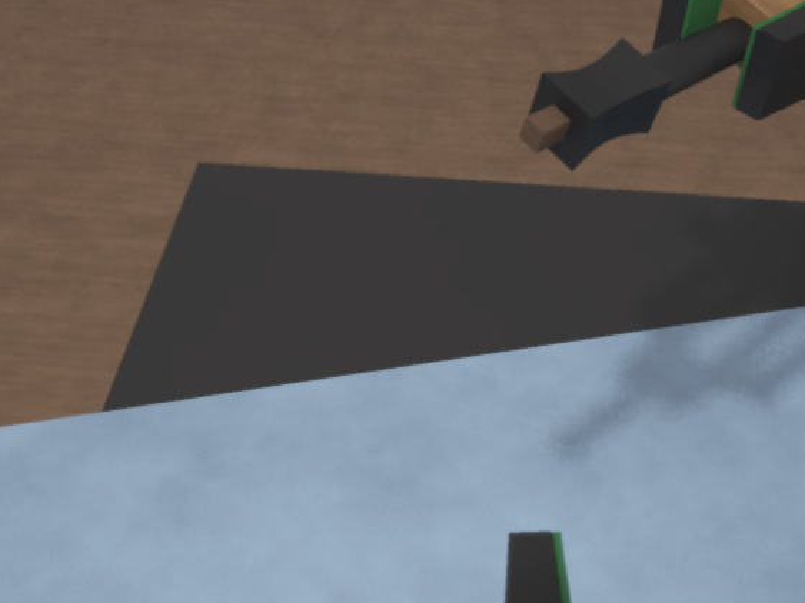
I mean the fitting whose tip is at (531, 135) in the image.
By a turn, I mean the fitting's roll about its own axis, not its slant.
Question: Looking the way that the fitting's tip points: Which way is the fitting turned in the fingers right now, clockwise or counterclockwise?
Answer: Counterclockwise
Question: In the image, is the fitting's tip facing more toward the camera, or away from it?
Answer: Toward
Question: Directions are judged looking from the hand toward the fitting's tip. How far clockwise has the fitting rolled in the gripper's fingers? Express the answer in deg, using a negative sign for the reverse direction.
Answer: -13
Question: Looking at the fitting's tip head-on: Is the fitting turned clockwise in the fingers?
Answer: Yes
